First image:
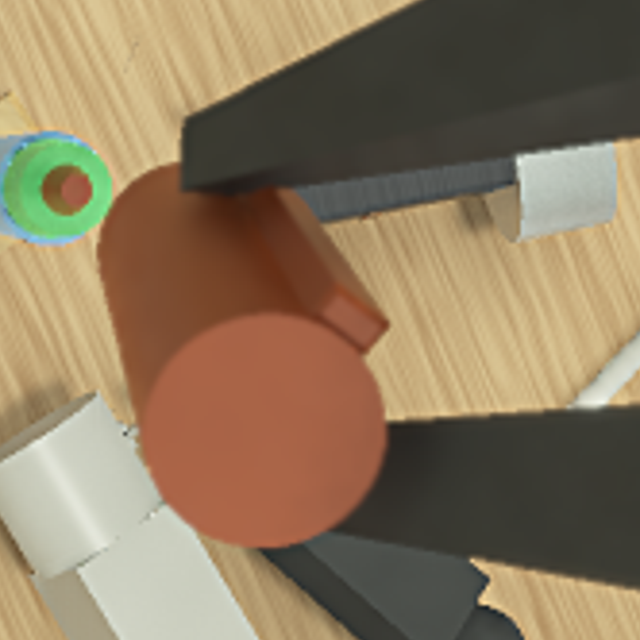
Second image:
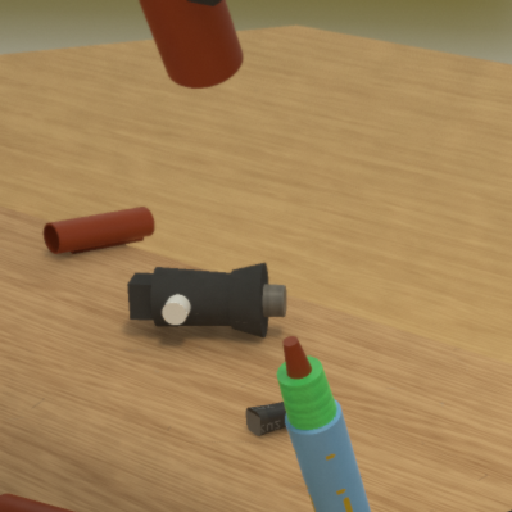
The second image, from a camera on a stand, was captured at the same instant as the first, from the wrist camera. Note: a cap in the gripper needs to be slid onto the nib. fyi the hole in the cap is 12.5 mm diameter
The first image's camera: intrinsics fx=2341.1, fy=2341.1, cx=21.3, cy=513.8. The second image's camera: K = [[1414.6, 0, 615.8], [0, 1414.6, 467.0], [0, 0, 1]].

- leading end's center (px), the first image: (187, 250)
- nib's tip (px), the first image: (77, 190)
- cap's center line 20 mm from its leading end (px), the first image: (213, 311)
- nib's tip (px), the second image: (290, 341)
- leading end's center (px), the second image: (205, 63)
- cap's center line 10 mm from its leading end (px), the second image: (189, 19)
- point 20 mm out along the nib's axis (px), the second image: (268, 269)
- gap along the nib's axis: 70.4 mm
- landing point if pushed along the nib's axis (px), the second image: (294, 351)
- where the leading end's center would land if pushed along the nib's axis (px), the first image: (68, 227)

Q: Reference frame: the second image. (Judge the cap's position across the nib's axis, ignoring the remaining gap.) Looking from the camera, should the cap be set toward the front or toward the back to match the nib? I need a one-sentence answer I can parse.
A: It should be set toward the back.

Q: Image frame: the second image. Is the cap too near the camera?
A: Yes

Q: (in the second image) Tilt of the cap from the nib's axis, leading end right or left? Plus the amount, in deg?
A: 2° right

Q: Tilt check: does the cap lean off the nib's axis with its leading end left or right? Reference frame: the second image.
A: right

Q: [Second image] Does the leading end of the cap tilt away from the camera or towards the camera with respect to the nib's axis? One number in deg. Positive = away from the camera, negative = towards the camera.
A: 11

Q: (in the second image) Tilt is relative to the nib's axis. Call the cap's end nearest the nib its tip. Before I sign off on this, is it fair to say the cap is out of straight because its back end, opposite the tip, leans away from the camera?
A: No

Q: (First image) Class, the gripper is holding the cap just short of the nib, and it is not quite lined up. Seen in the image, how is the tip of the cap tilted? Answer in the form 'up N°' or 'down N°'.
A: up 10°

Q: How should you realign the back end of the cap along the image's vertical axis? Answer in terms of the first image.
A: Tilt it up
